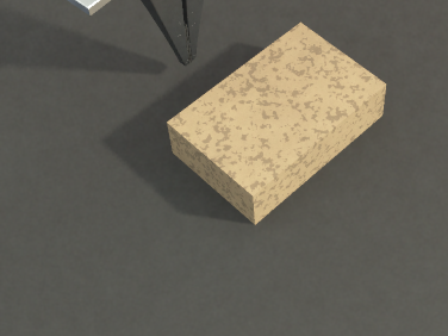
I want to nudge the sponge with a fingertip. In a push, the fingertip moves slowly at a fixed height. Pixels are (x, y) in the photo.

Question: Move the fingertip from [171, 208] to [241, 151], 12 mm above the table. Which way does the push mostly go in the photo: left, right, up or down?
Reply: right

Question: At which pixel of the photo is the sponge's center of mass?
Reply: [278, 118]

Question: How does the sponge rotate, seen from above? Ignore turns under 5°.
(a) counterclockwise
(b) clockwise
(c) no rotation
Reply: c
